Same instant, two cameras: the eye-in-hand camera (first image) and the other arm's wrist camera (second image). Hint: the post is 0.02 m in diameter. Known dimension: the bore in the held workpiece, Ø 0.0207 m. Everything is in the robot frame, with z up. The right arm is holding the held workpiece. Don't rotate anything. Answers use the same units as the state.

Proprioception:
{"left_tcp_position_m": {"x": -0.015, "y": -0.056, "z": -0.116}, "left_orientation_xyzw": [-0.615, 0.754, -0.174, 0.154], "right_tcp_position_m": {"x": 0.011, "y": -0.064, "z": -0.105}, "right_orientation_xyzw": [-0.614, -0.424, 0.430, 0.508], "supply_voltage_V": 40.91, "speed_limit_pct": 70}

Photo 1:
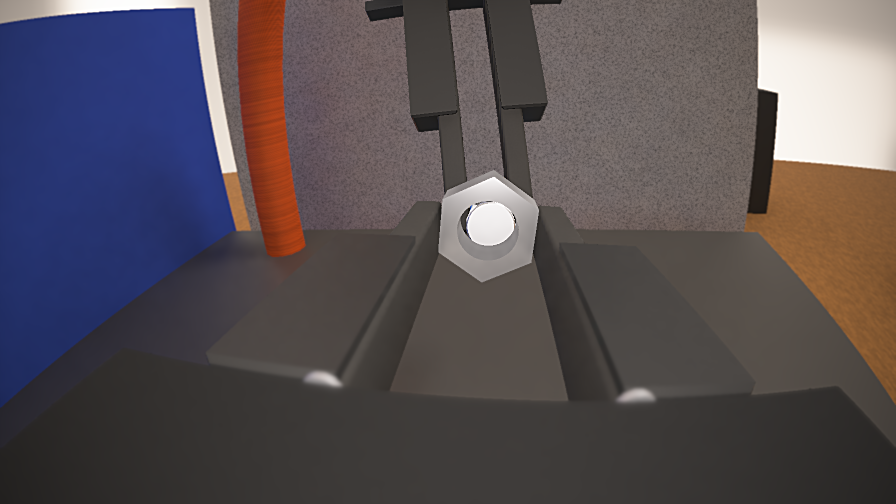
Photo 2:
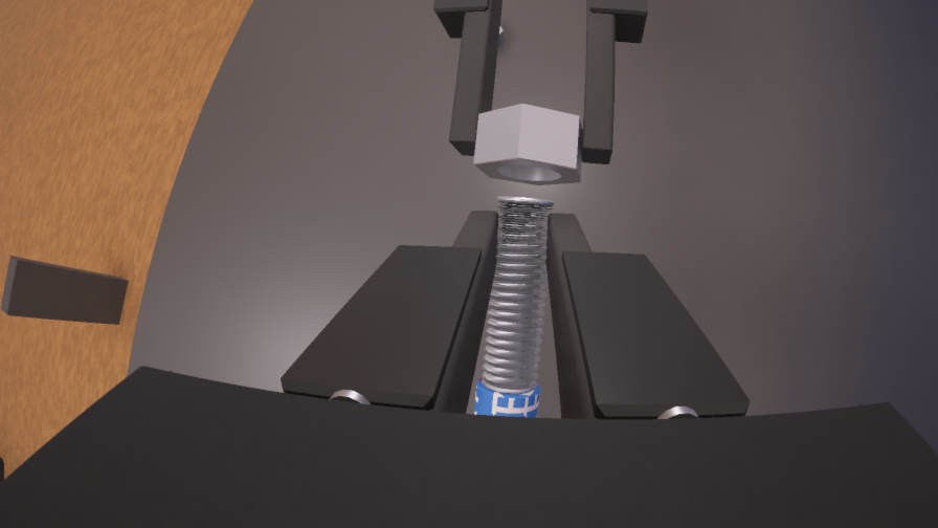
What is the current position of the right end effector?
{"x": 0.011, "y": -0.064, "z": -0.105}

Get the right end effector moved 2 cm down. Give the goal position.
{"x": 0.011, "y": -0.064, "z": -0.125}
